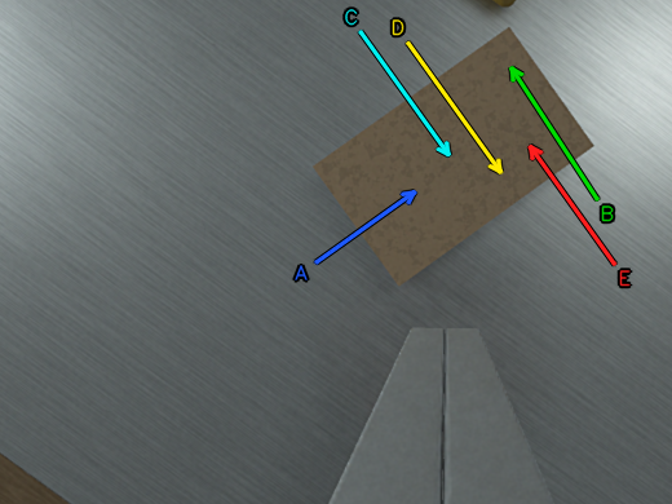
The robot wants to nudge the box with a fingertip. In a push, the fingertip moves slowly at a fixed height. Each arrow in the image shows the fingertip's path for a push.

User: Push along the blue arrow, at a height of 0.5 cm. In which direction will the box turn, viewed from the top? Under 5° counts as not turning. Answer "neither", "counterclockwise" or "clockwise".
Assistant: neither
